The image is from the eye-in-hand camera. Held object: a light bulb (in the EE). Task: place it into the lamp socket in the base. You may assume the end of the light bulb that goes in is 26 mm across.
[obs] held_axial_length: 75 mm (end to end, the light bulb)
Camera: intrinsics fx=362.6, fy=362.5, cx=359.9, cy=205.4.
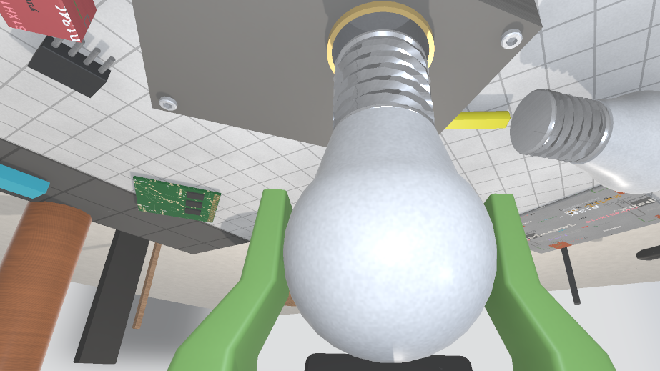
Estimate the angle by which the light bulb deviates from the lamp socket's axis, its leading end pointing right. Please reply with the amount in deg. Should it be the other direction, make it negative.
-1

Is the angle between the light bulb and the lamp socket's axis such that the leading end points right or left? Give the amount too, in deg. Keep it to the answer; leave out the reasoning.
Left, 1°

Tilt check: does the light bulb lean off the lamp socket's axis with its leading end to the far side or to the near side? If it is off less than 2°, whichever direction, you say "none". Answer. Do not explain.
none

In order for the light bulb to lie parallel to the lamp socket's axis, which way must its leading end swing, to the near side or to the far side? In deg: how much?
Near side, 1°

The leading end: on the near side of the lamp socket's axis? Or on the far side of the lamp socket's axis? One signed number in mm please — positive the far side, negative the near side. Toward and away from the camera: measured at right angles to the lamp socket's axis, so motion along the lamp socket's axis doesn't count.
+1.3

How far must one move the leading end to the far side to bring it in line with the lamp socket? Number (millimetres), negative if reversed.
-1.3

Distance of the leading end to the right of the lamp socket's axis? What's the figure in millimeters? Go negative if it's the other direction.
+0.2
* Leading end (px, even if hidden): (381, 67)
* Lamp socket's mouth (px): (380, 56)
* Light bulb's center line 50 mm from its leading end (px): (387, 235)
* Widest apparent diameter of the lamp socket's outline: 98 px
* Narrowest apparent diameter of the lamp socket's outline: 78 px
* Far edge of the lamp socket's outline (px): (381, 90)
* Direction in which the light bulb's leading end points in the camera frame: [0.00, -0.89, 0.46]
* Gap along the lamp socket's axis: 3.0 mm
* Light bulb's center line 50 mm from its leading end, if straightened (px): (384, 237)
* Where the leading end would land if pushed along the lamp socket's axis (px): (380, 59)
